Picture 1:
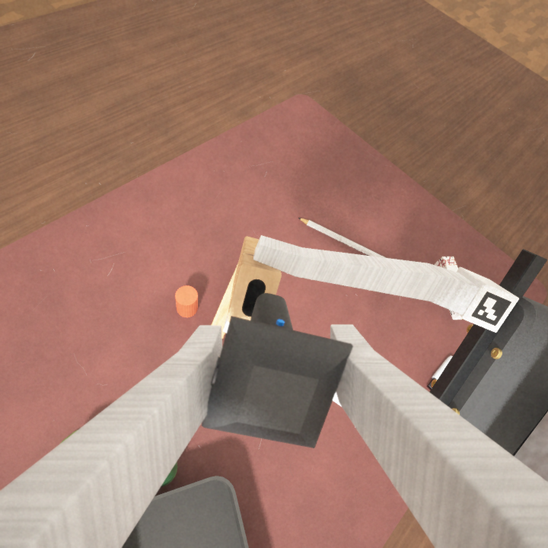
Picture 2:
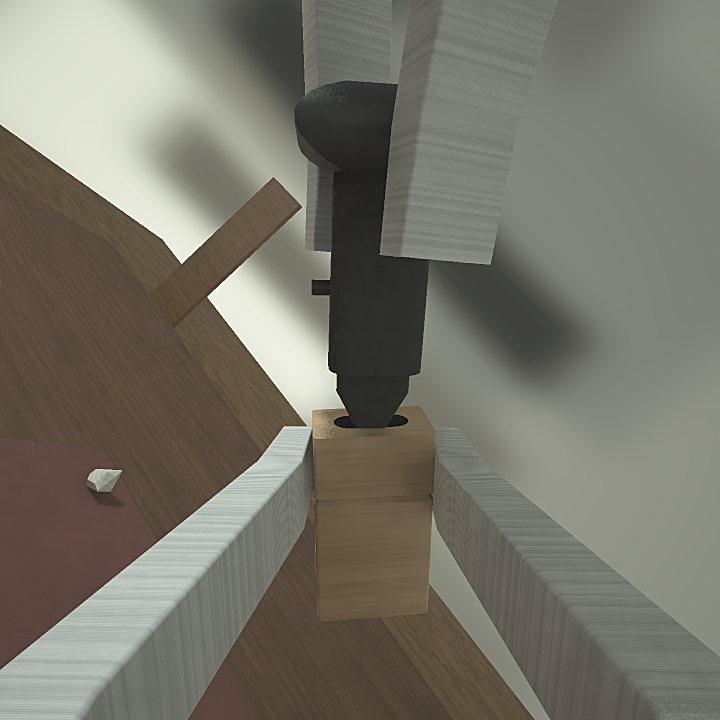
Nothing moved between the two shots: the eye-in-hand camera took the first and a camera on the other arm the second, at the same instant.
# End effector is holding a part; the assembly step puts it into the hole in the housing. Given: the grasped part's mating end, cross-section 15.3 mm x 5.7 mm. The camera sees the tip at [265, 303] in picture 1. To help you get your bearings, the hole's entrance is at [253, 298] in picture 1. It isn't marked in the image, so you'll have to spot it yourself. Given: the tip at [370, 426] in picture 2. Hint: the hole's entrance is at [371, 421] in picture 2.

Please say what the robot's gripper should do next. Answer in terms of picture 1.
Move the part 4.8 mm left and 2.1 mm towards the camera. Then guide it straight in.
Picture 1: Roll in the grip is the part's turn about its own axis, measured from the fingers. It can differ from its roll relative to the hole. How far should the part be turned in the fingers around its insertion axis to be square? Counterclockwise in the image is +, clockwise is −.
16°
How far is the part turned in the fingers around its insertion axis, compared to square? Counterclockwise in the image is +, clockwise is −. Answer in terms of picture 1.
-16°
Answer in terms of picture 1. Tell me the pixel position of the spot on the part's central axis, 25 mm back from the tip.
[268, 330]
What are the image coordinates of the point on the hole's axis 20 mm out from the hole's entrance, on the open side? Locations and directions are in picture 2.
[371, 334]
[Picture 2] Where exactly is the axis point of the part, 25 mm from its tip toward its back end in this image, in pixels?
[376, 312]
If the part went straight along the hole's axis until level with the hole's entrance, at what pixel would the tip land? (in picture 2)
[370, 430]
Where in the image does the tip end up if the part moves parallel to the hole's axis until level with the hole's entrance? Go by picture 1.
[265, 302]
